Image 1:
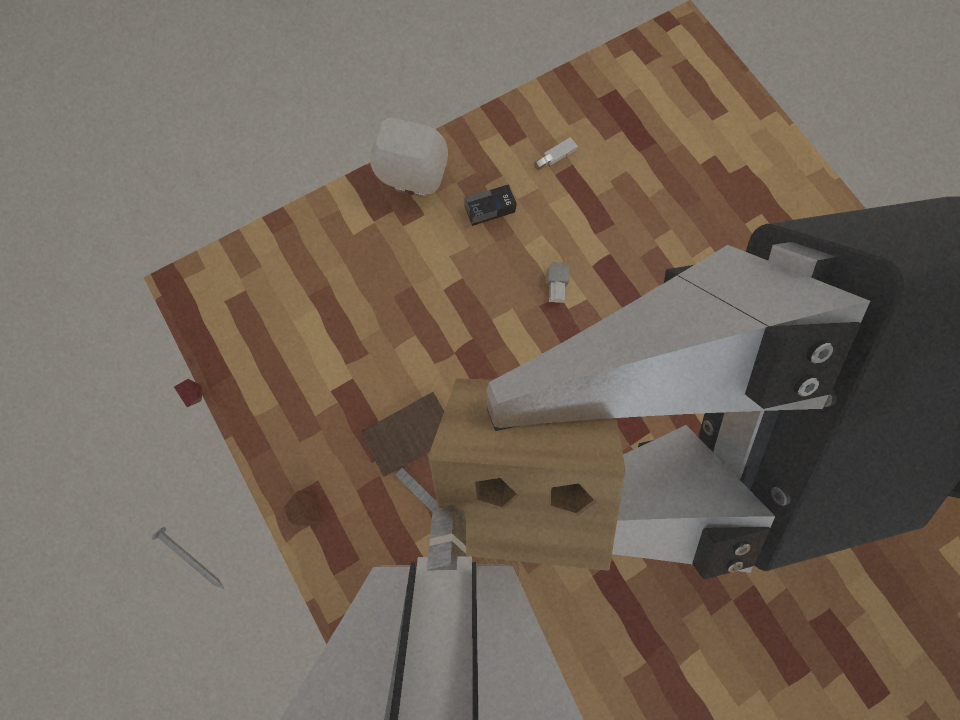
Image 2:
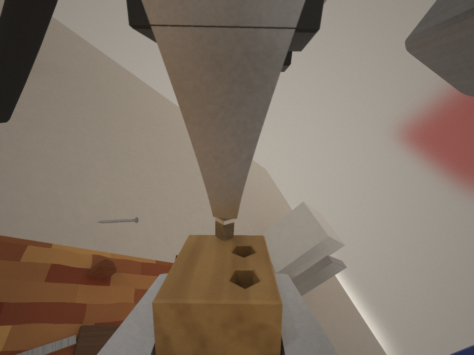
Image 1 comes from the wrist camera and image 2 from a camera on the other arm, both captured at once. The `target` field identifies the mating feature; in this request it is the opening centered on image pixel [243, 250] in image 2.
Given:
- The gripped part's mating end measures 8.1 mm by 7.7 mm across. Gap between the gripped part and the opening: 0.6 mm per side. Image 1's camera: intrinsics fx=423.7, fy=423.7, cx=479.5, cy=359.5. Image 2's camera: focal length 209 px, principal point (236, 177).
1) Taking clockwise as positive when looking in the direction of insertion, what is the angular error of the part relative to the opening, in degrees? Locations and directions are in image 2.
5°

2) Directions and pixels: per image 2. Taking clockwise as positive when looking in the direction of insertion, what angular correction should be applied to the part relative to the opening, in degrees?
-5°

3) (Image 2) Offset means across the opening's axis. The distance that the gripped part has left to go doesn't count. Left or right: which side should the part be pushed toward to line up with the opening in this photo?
right

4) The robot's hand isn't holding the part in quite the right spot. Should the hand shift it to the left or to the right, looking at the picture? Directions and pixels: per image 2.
It should shift it to the right.

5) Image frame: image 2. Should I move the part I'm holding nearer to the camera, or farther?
I should move it nearer.

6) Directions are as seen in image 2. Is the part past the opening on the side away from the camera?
Yes

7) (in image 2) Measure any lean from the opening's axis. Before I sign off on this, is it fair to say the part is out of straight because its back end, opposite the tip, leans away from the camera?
No

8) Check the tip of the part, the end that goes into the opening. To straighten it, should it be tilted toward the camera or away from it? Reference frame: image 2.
Toward the camera
